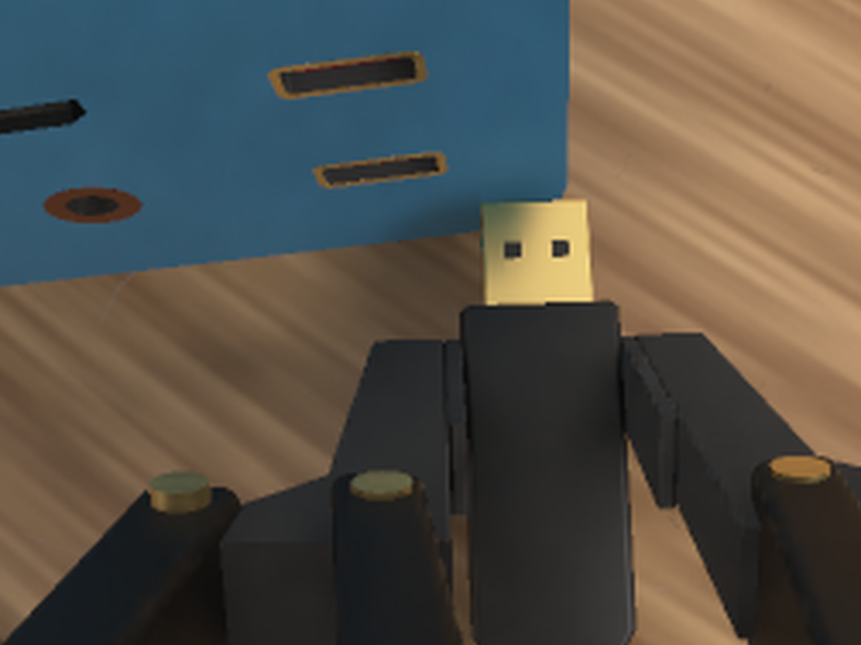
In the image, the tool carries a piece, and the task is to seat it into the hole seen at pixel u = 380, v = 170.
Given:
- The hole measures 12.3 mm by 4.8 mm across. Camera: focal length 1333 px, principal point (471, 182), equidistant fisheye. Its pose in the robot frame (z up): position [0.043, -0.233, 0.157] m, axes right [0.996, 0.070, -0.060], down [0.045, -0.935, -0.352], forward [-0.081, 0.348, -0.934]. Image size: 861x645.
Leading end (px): (532, 205)
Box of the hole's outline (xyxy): [320, 154, 439, 184]
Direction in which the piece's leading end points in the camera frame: [-0.04, -0.96, 0.28]
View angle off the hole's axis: 68 degrees
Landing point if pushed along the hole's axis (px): (530, 184)
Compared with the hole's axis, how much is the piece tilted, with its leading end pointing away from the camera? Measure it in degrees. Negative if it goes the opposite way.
-5
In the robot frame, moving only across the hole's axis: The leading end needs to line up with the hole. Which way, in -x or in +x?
-x
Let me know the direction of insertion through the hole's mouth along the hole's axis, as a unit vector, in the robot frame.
[-0.18, 0.98, 0.00]
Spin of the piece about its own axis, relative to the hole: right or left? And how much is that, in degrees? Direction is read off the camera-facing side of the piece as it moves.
Right, 4 degrees
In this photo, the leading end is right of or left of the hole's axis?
Right
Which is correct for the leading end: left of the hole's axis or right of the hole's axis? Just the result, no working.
Right
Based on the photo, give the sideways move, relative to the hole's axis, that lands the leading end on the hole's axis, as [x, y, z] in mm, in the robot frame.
[-15.7, -2.8, 9.9]
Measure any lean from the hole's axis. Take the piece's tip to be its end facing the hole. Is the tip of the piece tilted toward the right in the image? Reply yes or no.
yes
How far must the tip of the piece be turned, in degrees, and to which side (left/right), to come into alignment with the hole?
4 degrees, left
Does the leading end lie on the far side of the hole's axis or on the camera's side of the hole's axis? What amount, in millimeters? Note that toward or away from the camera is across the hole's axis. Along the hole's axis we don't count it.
Far side, 9 mm
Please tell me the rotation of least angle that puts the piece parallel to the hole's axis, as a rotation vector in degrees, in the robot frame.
[-5, -1, 4]
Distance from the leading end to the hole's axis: 19 mm
